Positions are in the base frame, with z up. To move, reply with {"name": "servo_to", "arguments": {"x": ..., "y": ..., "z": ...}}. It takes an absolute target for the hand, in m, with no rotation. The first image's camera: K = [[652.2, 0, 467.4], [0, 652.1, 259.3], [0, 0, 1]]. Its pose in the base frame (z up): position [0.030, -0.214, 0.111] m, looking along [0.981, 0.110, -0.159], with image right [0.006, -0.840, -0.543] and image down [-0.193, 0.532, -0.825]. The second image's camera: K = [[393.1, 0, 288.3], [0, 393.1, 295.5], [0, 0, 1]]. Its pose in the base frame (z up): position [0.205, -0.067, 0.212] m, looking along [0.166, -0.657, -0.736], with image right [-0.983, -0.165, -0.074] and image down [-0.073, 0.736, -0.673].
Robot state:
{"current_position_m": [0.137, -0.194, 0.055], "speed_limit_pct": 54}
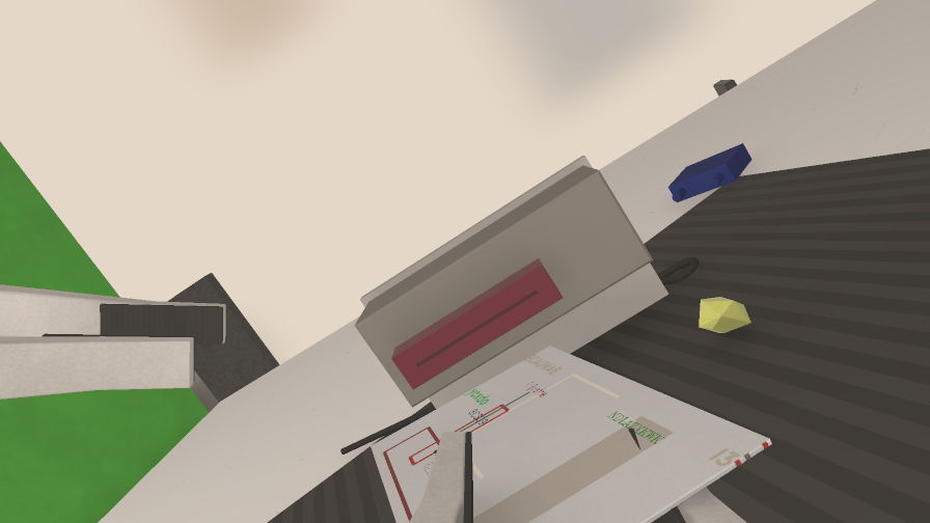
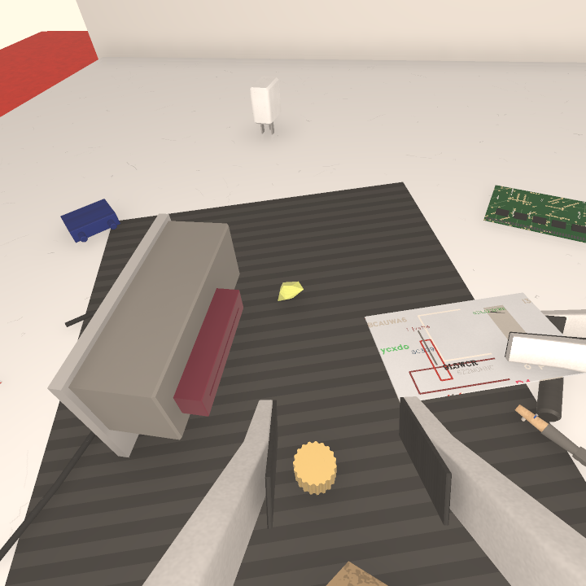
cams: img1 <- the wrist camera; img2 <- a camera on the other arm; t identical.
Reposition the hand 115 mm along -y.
{"name": "servo_to", "arguments": {"x": 0.137, "y": -0.309, "z": 0.055}}
